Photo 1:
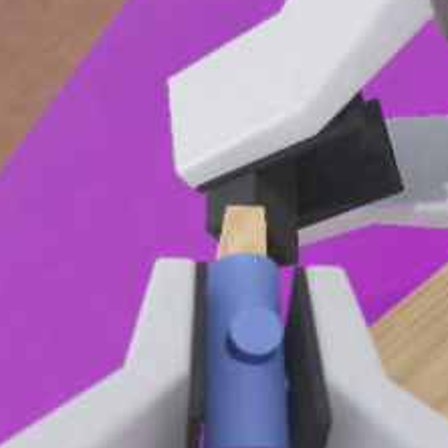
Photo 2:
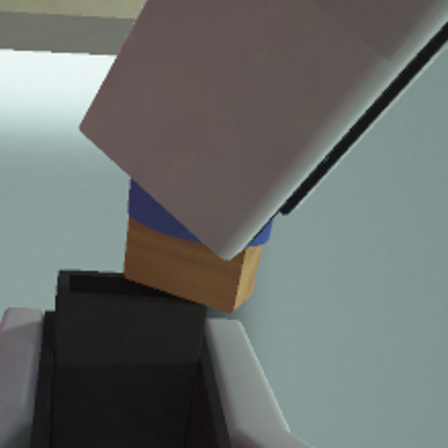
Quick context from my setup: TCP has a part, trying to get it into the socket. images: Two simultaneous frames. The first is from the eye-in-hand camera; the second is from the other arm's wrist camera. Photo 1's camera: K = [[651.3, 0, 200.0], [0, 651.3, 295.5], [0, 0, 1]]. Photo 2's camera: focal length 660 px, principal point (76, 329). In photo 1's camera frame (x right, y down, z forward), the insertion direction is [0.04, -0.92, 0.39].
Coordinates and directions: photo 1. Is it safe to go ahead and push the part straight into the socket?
Not yet. Swing the part's tail end 3° to the left, pivoting on its tip. Roll it 34° anticlockwise, as seen from its tail end. Move the part 2.6 mm to the right and 6.6 mm away from the viewer. Then slide it straight in.
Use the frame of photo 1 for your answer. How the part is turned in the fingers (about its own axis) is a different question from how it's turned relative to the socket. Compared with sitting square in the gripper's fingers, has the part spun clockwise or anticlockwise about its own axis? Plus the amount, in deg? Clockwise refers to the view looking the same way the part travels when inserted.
Clockwise, 3°
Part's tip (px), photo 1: (238, 230)
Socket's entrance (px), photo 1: (253, 247)
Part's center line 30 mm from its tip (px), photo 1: (244, 411)
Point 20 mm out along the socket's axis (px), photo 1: (252, 357)
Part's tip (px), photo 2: (185, 288)
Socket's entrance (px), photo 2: (130, 286)
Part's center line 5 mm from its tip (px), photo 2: (191, 252)
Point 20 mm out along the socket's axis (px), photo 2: (146, 129)
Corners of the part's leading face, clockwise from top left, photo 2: (125, 278), (146, 265), (247, 298), (230, 313)
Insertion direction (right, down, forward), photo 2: [-0.05, 0.89, 0.45]
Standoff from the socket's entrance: 0.5 mm
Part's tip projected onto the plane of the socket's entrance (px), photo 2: (185, 291)
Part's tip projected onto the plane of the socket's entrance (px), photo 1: (238, 228)
